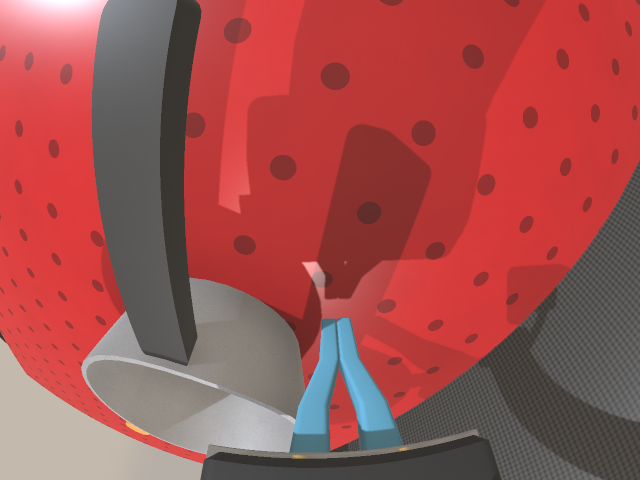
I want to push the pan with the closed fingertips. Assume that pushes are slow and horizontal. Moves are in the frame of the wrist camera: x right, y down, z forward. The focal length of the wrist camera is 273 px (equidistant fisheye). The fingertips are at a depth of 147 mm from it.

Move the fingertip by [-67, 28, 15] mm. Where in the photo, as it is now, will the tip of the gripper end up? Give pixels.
[230, 354]

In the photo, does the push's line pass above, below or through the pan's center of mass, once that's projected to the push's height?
Through it

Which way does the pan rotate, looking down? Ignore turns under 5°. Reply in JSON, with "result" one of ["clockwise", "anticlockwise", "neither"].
{"result": "neither"}

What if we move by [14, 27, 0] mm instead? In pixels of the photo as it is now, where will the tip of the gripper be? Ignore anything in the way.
[359, 366]

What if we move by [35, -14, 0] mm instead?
[399, 300]
